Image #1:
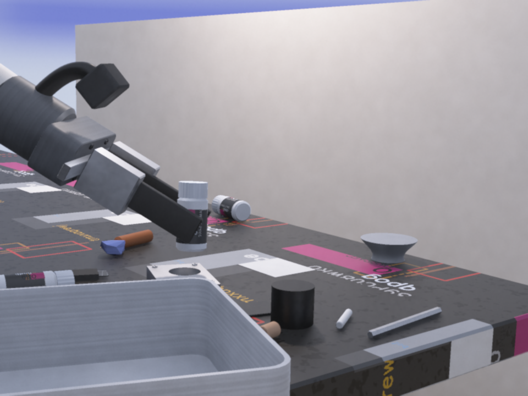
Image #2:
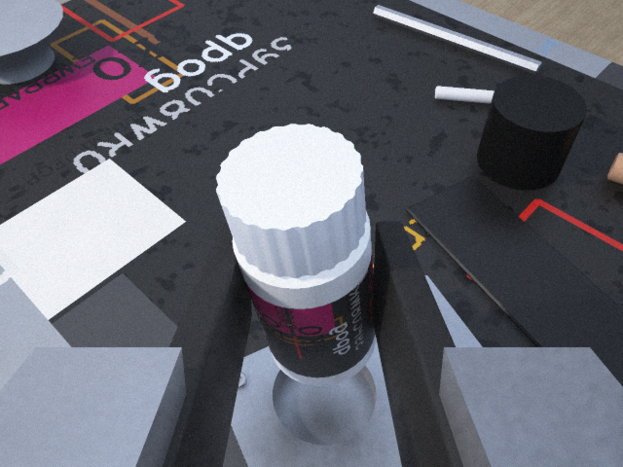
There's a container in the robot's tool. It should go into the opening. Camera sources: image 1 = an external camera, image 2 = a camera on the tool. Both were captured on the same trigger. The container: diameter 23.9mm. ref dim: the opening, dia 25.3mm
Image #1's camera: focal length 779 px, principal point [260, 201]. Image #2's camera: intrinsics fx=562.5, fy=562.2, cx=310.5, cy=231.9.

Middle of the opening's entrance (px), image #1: [184, 271]
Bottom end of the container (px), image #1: [191, 249]
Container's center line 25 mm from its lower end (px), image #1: [192, 218]
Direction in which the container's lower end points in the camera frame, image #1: [-0.04, 1.00, 0.07]
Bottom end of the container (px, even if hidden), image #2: [323, 339]
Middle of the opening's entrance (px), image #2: [324, 392]
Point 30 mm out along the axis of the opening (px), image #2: [323, 331]
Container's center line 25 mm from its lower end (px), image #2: [310, 276]
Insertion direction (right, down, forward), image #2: [0.03, 0.63, 0.77]
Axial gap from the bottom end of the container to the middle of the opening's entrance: 18 mm
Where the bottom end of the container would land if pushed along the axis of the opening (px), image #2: [323, 373]
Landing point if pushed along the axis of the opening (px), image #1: [190, 271]

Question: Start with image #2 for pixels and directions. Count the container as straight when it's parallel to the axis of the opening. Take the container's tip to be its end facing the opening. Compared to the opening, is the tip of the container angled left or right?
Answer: Right.

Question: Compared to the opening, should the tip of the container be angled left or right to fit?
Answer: Left.

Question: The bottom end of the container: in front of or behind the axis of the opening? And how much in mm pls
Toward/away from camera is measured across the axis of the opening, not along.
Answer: 5 mm behind

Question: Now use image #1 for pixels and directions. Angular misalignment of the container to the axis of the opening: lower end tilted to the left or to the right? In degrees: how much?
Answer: 1° left

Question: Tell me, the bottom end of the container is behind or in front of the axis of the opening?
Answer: In front

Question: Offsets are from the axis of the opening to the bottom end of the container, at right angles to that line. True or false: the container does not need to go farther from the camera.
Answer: False
